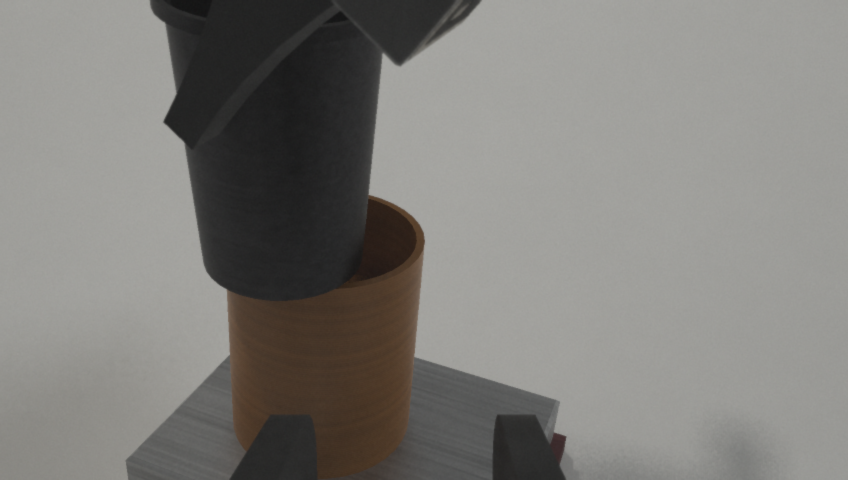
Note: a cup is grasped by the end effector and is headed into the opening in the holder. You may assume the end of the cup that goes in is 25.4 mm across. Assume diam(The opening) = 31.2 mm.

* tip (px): x=283, y=253
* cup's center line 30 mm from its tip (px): x=279, y=78
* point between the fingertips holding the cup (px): x=262, y=90
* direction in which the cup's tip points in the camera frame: [-0.07, 0.84, 0.54]
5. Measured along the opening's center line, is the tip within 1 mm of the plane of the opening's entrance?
yes
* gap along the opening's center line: 0.7 mm
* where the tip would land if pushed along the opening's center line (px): x=283, y=257
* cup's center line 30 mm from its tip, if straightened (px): x=282, y=75
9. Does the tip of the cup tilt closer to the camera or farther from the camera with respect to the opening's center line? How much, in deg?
farther, 2.3°
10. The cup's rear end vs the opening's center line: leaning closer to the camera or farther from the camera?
closer
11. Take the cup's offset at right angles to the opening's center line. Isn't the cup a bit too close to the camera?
Yes
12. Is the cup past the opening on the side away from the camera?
No
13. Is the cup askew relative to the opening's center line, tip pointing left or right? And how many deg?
right, 0.9°
